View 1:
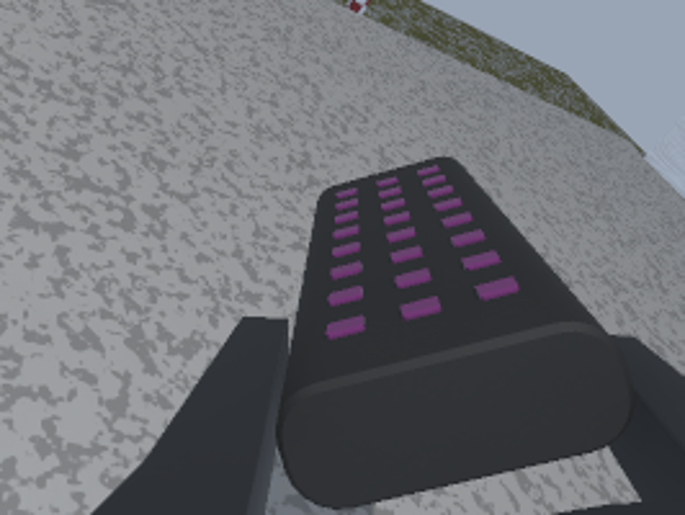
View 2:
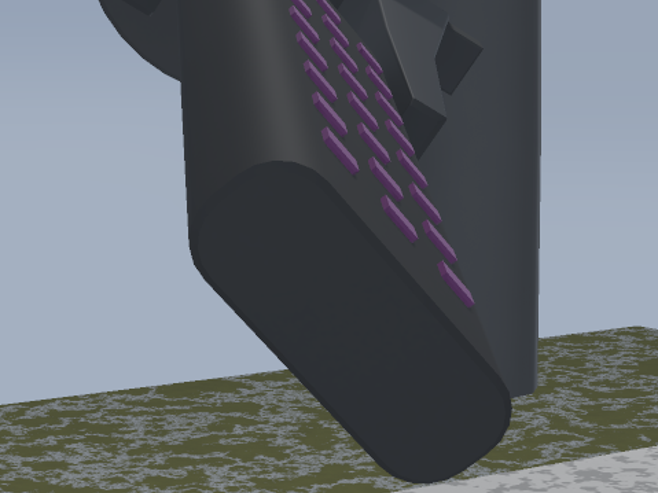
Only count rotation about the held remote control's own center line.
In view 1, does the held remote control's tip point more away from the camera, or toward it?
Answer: away
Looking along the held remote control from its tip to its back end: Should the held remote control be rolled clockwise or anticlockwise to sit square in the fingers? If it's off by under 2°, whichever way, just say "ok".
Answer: anticlockwise
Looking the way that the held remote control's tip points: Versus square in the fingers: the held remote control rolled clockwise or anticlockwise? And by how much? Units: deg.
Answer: 18° anticlockwise
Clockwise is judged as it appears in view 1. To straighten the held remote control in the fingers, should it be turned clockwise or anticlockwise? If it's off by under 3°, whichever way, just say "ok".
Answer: clockwise
